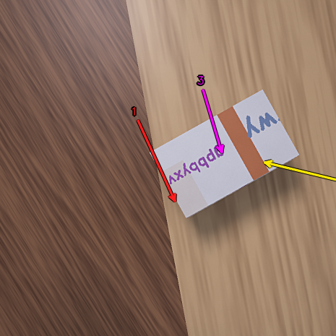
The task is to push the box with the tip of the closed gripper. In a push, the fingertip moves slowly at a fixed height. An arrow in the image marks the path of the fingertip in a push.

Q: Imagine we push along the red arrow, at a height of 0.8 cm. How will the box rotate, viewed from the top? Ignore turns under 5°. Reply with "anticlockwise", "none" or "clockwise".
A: anticlockwise
